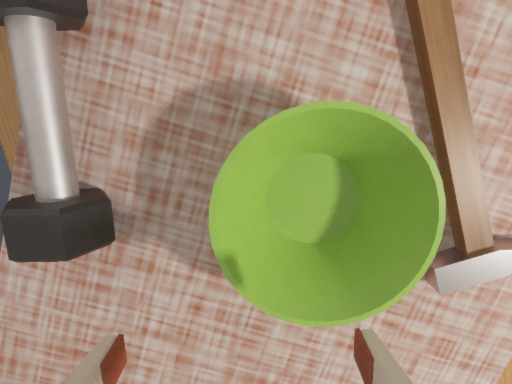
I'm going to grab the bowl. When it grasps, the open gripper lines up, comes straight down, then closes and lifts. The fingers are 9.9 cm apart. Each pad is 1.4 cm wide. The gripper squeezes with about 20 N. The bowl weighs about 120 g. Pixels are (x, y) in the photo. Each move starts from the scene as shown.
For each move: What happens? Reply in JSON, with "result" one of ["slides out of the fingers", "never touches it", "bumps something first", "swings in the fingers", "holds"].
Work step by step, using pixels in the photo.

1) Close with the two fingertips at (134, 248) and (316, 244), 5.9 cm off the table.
Way in: clear.
Between the pads: nothing. They close 0.4 cm short of it.
Answer: {"result": "never touches it"}

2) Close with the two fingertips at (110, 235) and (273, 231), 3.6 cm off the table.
Way in: a finger hits the dumbbell at (94, 228).
Answer: {"result": "bumps something first"}
